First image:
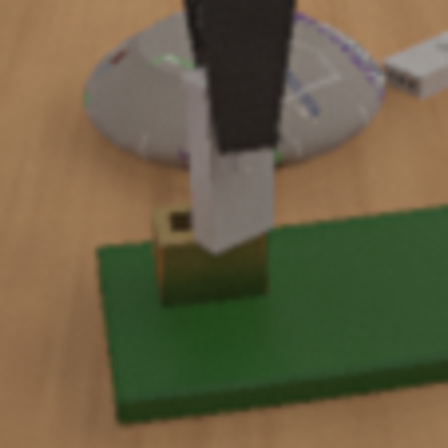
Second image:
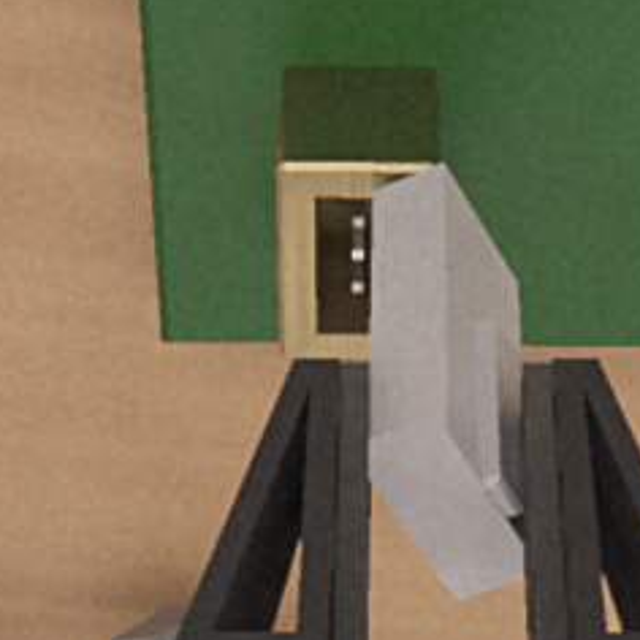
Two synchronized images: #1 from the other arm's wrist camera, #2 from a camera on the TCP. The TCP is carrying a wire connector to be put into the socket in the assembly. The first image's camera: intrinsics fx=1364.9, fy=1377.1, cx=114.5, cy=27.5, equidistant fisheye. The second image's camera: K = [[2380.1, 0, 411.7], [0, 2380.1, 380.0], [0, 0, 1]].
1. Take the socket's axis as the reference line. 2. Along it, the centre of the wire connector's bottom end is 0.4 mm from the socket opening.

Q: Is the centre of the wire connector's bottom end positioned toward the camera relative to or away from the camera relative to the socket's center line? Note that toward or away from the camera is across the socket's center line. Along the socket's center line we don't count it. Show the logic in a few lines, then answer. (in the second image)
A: The second image: tip at [446, 235], socket at [357, 268]
The first image: tip at [234, 234], socket at [207, 218]
Let g be the gap along the axis, d the offset away from the second image's camera, and s the offset to the right in the second image
s ≈ 6.4 mm
In the second image it looks -2.5 mm out along the axis: 0.62 g + 0.78 d - 0.02 s = -2.5
In the first image it looks -2.8 mm out along the axis: 0.85 g - 0.07 d - 0.52 s = -2.8
Solving: g = 0.3 mm, d = -3.3 mm
Answer: Toward

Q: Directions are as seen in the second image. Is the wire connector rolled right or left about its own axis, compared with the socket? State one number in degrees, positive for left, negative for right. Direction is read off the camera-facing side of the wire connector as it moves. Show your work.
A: Across its tip, its midline runs from [412, 248] to [481, 221]
Matched to the socket, that would run from [408, 234] to [485, 235]
So it's rolled about 28° left
Answer: 28

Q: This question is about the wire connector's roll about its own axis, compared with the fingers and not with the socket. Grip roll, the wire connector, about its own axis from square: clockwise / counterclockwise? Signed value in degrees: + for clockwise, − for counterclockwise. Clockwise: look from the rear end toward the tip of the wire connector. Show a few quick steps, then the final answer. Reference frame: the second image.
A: Across its tip, its midline runs from [412, 248] to [481, 221]
Square in the fingers, that would run from [408, 235] to [485, 235]
So it's rolled about 27° counterclockwise
Answer: -27

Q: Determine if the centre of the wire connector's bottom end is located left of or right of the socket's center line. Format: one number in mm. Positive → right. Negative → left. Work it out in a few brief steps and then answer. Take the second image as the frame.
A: Tip at [446, 235], socket at [357, 268]
Gap along the axis ≈ 0.4 mm
Pushed straight in, it lands at [446, 231]
Its miss has a component of 88.8 px right
Scale that way ≈ 13.9 px/mm
Offset = 88.8 / 13.9 = 6.4 mm
Answer: 6.4
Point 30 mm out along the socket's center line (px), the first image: [199, 51]
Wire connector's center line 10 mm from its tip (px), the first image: [232, 180]
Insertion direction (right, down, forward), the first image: [0.07, 0.91, 0.40]
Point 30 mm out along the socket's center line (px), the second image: [351, 564]
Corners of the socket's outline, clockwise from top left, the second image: [314, 196], [401, 197], [399, 335], [315, 334]
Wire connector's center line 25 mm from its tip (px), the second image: [450, 474]
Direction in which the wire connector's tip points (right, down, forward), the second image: [0.00, -0.65, 0.76]
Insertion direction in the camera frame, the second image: [0.00, -0.66, 0.75]
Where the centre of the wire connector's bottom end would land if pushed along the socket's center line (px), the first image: [234, 236]
